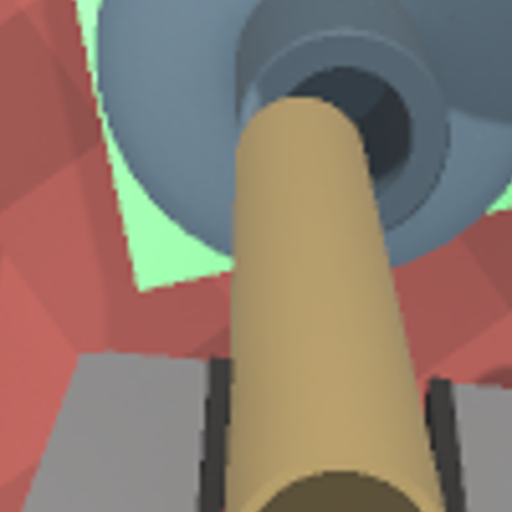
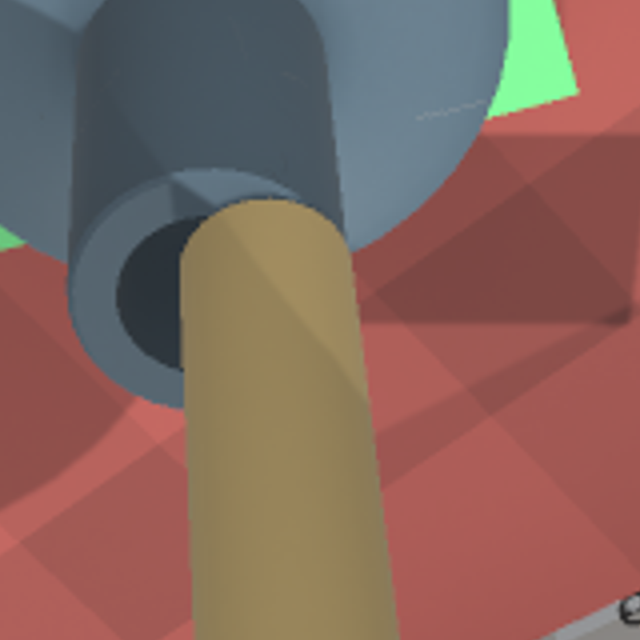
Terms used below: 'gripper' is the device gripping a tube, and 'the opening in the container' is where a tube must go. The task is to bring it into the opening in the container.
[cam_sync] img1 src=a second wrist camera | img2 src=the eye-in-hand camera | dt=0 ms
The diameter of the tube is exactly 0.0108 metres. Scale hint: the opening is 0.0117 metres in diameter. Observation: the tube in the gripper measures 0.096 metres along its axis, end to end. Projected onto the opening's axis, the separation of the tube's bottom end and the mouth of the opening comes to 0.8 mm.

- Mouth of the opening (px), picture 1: x=343, y=136
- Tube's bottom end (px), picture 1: x=300, y=161
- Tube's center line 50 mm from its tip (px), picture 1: x=314, y=315
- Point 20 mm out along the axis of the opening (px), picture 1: x=355, y=195
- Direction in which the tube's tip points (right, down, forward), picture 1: [-0.03, 0.03, 1.00]
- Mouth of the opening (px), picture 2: x=208, y=296
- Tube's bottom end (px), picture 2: x=265, y=272
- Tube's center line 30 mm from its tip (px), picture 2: x=290, y=572
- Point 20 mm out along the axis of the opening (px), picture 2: x=214, y=476
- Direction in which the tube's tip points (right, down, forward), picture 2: [0.00, -0.51, 0.86]
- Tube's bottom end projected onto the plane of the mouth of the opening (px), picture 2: x=265, y=265
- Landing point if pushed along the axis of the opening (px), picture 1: x=299, y=159

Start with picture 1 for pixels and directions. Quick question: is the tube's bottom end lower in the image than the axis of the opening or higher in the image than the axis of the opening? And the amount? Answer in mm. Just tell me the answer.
Lower, 1.9 mm

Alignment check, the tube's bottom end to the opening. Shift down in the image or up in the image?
Up

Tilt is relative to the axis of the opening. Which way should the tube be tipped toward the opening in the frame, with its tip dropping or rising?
rising

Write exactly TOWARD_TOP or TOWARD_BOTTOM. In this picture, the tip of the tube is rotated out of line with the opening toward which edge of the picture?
TOWARD_BOTTOM

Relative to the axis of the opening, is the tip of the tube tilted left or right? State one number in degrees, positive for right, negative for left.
+1

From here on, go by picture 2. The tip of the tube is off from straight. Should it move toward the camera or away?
away
